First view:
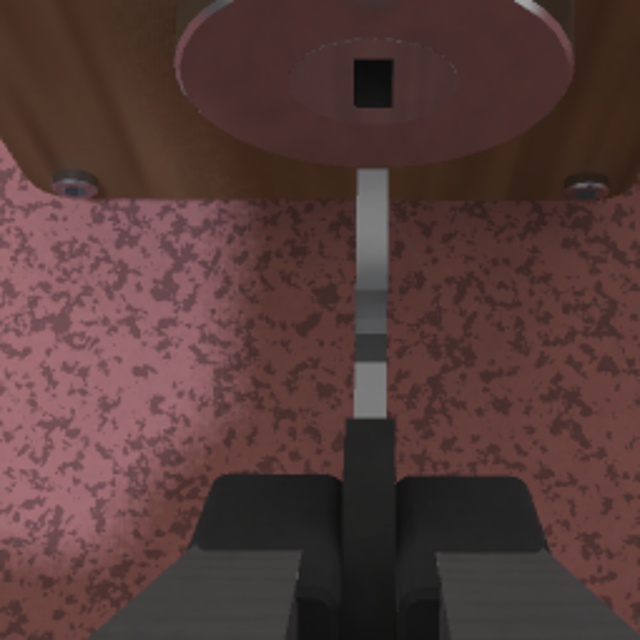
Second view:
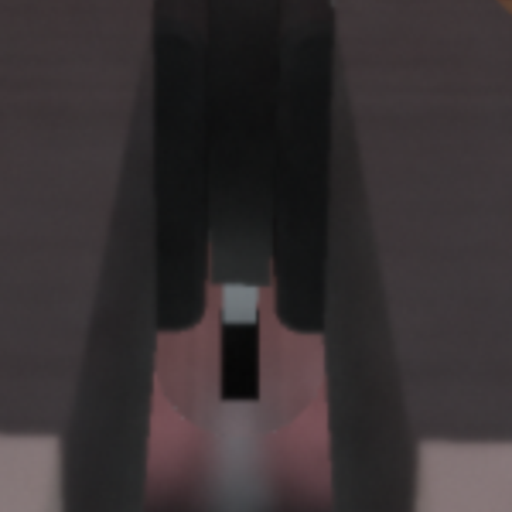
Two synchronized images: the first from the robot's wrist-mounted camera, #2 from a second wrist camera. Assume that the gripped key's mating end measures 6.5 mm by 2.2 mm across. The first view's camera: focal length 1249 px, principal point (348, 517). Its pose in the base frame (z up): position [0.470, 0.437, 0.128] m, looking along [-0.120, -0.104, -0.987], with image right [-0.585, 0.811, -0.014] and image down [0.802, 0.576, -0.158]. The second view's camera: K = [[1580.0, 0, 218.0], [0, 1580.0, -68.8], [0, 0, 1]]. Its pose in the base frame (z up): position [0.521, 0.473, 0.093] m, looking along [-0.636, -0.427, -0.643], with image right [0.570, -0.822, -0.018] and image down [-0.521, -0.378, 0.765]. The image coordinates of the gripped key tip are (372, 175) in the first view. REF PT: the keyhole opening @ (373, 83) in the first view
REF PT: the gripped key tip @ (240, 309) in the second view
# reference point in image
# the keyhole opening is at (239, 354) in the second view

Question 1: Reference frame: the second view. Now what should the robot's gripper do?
It's lined up and straight, so push it straight in.
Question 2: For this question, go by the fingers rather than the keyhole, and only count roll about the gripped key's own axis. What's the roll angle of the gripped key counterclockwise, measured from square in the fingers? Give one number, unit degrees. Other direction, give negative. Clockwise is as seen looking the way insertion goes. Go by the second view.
0
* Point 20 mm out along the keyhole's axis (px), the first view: (370, 346)
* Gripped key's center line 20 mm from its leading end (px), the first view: (369, 444)
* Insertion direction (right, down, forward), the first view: [0.01, -0.99, 0.16]
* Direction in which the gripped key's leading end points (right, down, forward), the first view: [0.01, -0.99, 0.16]
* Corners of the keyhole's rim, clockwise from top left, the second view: (221, 308), (259, 309), (259, 401), (219, 401)
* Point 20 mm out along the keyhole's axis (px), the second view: (241, 215)
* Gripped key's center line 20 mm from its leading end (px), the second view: (241, 155)
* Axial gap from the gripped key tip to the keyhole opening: 7 mm
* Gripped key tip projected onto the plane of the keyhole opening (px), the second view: (239, 354)
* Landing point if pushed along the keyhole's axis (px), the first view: (373, 83)
